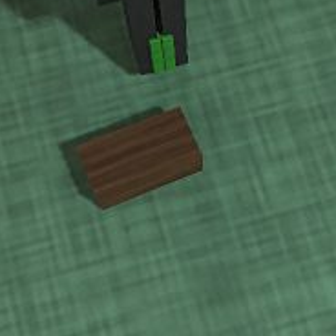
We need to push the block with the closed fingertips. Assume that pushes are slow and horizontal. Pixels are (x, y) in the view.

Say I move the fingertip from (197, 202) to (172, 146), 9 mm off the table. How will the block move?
It slides, and turns counterclockwise by about 40° (seen from above).
